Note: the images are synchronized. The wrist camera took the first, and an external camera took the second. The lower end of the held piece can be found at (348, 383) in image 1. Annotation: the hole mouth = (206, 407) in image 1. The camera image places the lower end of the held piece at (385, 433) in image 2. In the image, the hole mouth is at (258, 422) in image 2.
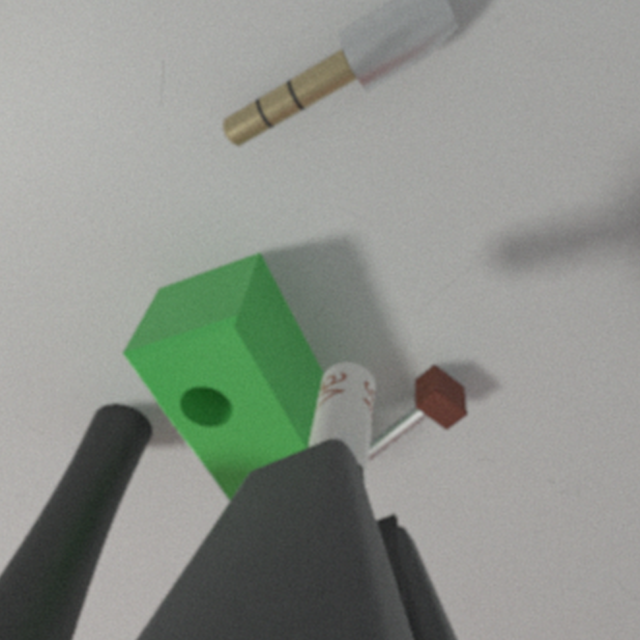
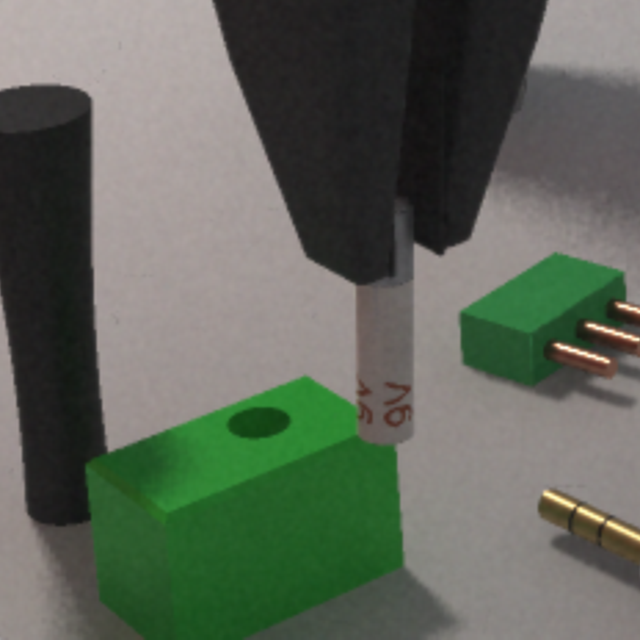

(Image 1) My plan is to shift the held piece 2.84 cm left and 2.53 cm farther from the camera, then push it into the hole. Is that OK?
No. Tilt the held piece's rear end 2° right and 3° farther from the camera, pivoting on its tip. Then make that move, and guide it straight in.
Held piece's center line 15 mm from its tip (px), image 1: (341, 430)
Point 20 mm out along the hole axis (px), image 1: (184, 468)
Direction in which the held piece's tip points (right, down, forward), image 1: [0.10, -0.55, 0.83]
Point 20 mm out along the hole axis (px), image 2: (250, 327)
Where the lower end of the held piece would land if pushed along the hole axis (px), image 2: (390, 491)
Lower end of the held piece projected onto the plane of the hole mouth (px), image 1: (351, 349)
